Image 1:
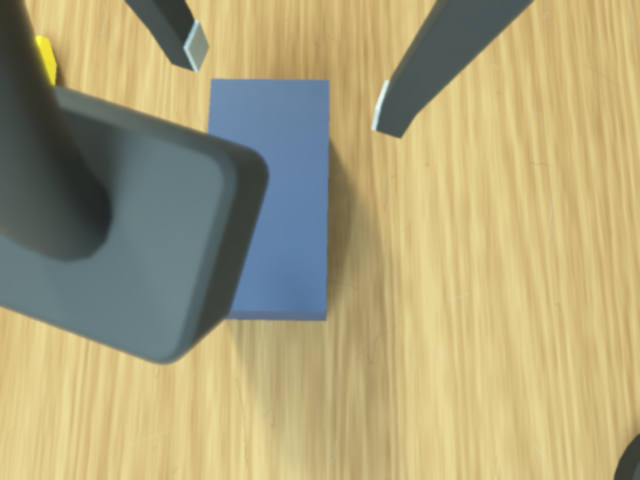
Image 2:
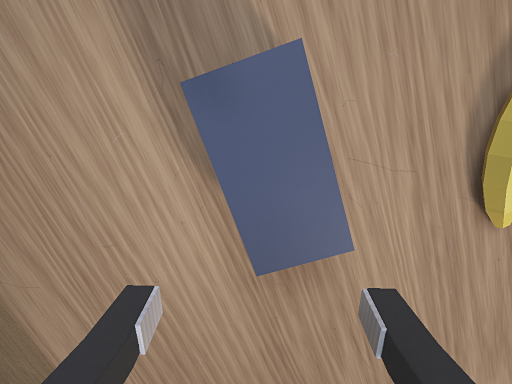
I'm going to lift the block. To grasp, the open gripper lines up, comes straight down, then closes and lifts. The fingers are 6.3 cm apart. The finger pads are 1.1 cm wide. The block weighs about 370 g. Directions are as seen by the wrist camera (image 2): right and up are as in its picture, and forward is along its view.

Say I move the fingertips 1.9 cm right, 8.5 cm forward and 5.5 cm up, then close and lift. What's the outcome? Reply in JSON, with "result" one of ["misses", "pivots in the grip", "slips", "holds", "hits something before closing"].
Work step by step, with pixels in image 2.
Open fingertips: [237, 157] and [342, 157]
Their height above the table: 3.2 cm
Way in: a finger hits the block at [231, 185].
Answer: {"result": "hits something before closing"}
